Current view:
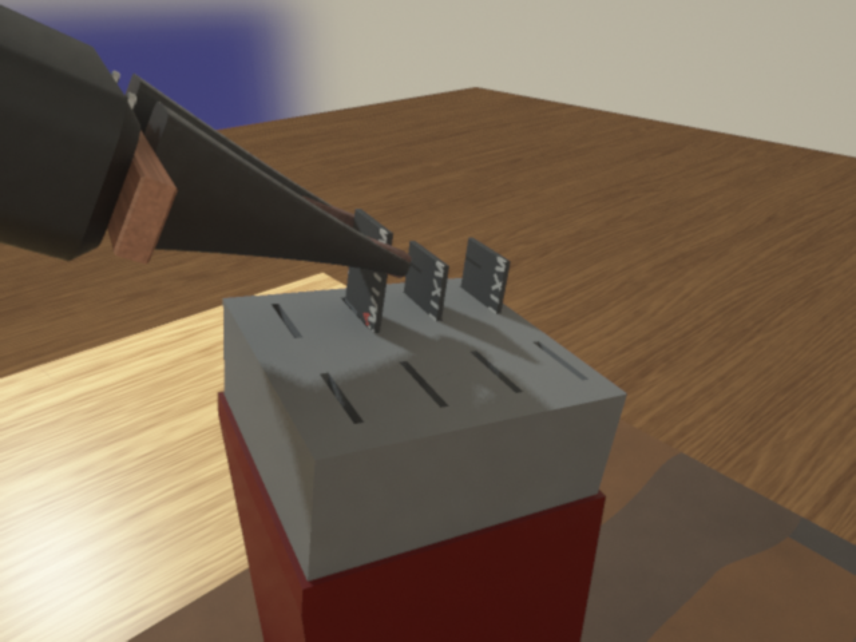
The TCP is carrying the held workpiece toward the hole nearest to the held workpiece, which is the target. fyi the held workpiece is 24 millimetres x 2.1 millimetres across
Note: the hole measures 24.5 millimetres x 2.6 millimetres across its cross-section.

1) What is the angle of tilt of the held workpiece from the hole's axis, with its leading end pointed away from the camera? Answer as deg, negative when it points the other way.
-1
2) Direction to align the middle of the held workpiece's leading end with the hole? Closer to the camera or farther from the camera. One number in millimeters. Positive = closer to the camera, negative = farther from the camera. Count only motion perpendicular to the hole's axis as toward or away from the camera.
-3.4
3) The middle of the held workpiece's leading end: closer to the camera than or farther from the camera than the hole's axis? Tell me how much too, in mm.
3.4 mm closer
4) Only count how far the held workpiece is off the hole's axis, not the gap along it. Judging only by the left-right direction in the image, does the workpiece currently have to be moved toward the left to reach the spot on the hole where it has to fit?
Yes
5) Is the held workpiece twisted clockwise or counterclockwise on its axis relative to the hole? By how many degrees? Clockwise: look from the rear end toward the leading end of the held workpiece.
0°
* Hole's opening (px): (357, 312)
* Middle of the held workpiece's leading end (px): (361, 316)
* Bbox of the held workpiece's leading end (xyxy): [344, 301, 379, 333]
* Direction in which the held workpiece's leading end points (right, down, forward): [-0.15, 0.90, 0.41]
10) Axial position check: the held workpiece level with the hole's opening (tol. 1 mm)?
Yes
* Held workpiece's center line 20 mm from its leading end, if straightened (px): (366, 258)
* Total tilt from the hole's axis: 2°
